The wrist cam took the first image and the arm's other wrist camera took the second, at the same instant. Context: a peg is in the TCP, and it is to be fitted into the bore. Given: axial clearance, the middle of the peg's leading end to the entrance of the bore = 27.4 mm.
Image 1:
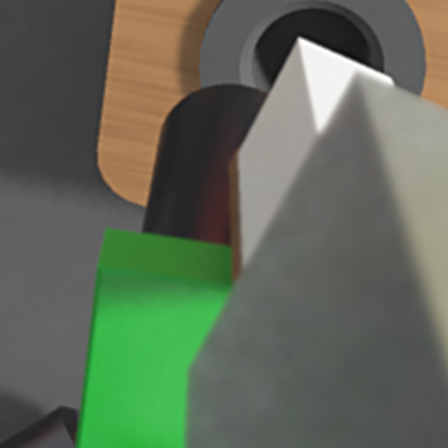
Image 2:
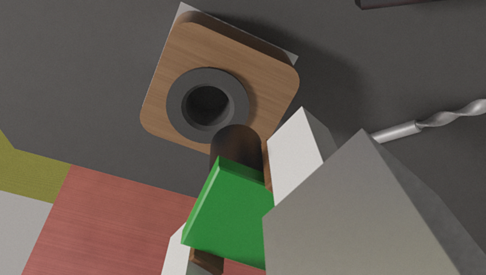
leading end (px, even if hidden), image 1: (230, 140)
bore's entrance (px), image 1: (311, 70)
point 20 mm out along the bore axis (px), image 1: (313, 119)
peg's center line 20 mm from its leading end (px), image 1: (225, 225)
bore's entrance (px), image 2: (207, 108)
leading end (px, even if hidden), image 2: (236, 146)
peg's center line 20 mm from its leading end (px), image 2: (238, 172)
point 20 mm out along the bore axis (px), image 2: (206, 130)
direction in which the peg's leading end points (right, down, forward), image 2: [-0.06, -0.40, 0.91]
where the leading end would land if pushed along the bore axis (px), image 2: (233, 113)
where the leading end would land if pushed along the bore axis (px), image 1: (240, 69)
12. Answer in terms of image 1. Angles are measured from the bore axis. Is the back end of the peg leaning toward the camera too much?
No
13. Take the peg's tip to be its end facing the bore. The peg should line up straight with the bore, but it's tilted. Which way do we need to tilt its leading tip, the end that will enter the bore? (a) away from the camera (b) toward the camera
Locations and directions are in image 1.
a
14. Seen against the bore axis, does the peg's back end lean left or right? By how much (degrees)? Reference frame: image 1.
2 degrees right
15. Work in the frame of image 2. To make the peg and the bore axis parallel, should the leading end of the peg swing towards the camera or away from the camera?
towards
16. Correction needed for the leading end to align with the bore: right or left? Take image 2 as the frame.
left
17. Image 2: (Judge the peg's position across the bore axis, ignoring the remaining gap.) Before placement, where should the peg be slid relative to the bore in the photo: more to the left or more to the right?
It should be slid more to the left.
